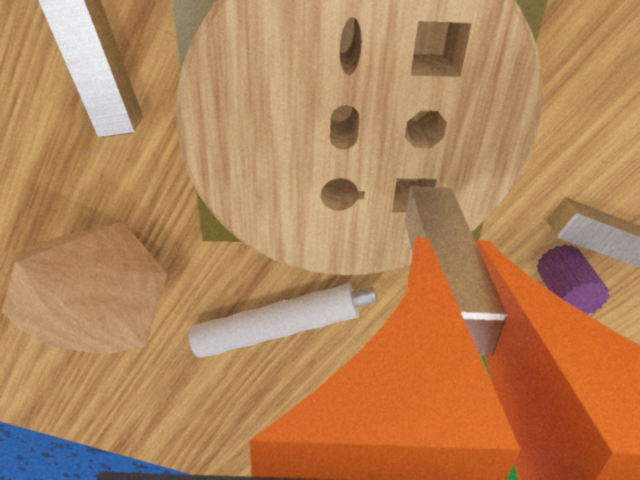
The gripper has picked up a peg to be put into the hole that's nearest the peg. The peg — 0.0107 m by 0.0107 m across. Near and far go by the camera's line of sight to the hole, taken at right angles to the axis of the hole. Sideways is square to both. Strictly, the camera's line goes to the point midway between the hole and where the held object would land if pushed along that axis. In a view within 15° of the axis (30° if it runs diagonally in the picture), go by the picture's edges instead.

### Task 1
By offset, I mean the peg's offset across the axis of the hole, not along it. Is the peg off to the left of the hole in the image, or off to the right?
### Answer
It's off to the right.
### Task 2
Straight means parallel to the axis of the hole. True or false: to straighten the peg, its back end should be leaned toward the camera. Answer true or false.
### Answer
false
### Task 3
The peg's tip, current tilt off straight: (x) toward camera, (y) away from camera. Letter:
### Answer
y
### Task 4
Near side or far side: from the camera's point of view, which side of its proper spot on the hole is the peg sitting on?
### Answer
Near side
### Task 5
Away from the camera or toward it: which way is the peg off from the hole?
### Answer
toward
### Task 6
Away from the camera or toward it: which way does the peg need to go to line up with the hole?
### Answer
away
